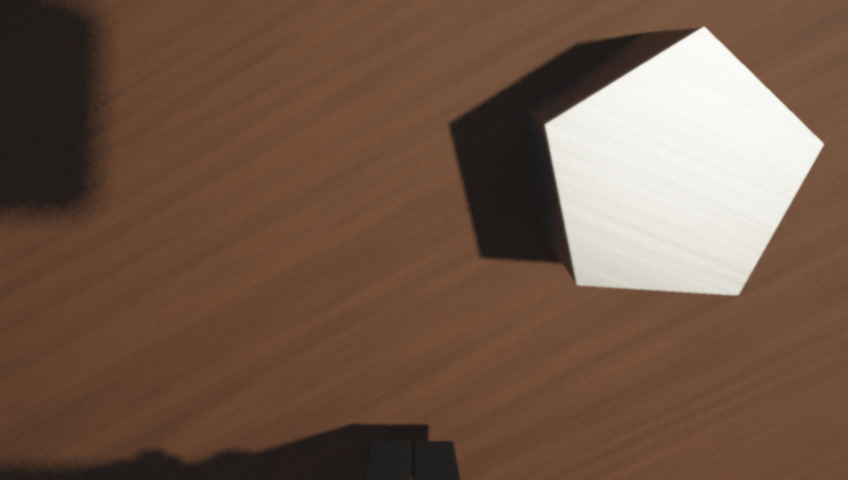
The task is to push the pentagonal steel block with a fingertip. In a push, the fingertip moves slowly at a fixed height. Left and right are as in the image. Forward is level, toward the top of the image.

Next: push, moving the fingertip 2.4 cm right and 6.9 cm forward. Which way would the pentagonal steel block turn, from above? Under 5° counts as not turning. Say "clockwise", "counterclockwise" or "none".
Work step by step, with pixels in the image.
The push goes from (411, 465) to (549, 109).
In the image, it goes mostly up.
The center of mass is at (649, 165). Projected to the push's height, it's at (642, 162).
The push's line passes left of the center of mass.
Pushing up, left of the center of mass, turns it clockwise.
Answer: clockwise
